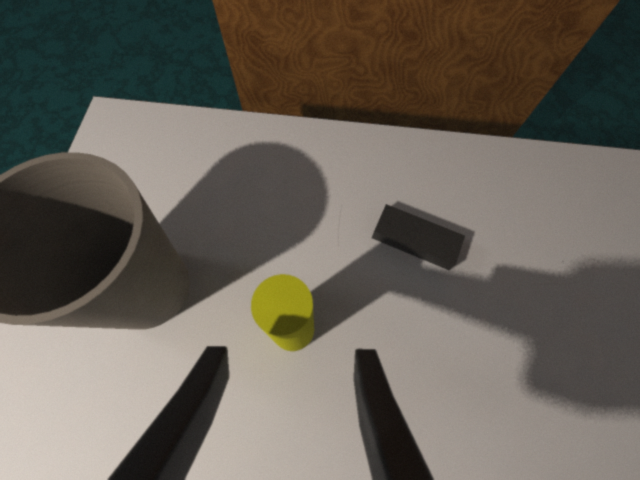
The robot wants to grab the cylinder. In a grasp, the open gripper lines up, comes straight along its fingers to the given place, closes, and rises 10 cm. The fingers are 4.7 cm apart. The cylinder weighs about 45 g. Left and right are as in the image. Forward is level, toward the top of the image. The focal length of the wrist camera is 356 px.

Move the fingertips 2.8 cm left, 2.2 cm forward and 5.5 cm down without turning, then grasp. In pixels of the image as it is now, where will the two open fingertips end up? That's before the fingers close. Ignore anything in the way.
[204, 325] and [290, 327]

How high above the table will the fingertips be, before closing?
4.6 cm

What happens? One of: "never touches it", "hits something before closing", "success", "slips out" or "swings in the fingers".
hits something before closing
